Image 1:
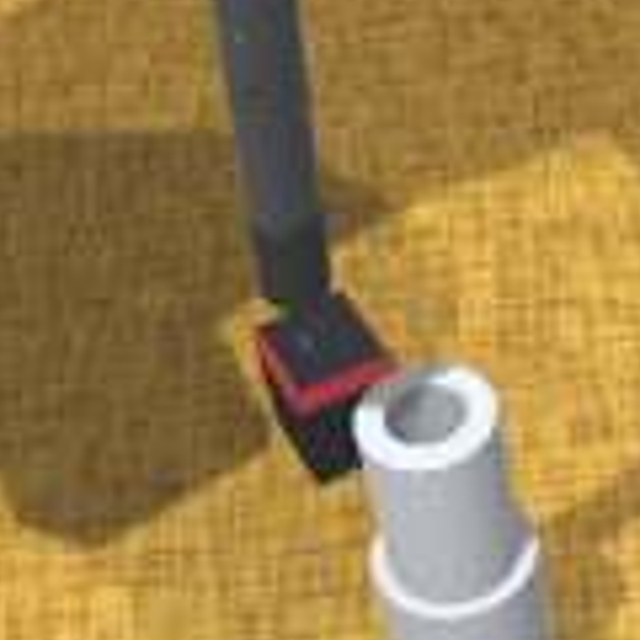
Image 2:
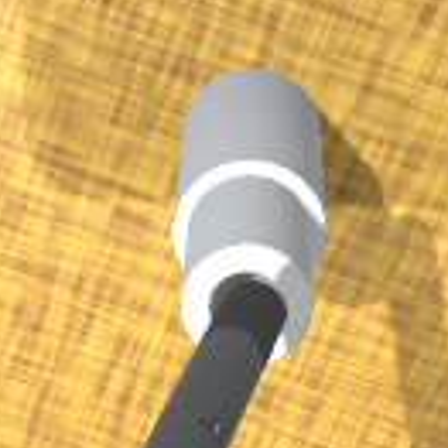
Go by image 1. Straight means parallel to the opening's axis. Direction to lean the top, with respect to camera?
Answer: Away from the camera.

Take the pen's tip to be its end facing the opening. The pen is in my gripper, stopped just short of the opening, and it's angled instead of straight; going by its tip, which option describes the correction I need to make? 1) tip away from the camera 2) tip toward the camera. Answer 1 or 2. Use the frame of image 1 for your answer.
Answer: 2

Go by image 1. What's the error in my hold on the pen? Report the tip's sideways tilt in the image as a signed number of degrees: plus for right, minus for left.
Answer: -3°

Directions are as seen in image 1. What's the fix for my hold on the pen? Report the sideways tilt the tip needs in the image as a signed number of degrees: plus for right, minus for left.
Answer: 3°

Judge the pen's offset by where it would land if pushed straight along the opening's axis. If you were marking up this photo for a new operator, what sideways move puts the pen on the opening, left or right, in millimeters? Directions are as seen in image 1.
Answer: Right, 10.4 mm

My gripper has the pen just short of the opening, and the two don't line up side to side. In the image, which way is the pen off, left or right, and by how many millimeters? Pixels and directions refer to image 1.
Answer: Left, 10.4 mm

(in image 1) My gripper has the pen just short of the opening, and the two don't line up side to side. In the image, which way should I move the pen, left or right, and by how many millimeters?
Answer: Right, 10.4 mm

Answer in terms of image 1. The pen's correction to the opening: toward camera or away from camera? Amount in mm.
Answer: Away from camera, 1.4 mm.

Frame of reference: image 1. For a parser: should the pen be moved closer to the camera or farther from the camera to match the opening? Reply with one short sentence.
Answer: It should be moved farther from the camera.
